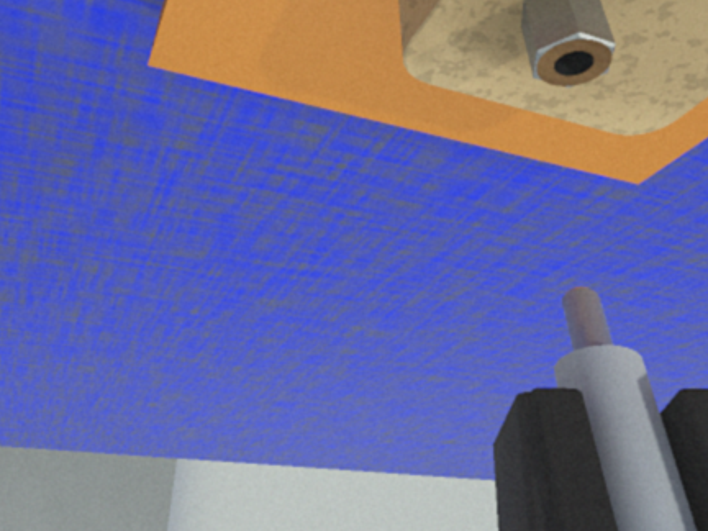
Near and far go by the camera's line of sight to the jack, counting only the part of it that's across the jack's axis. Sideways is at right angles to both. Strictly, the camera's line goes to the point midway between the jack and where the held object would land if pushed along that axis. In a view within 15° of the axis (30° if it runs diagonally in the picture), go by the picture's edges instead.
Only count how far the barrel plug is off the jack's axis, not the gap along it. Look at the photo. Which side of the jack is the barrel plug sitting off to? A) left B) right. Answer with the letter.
A

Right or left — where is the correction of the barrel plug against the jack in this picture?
Right

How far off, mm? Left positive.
7 mm

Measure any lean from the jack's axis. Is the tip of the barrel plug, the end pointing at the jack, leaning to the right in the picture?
No

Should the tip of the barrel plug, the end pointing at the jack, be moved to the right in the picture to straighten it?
Yes

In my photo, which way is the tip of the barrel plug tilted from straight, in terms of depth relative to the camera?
Away from the camera

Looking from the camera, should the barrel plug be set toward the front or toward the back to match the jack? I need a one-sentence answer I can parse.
It should be set toward the front.

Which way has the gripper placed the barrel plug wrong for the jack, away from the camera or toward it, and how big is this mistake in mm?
Away from the camera, 23 mm.

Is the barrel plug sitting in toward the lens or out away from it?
out
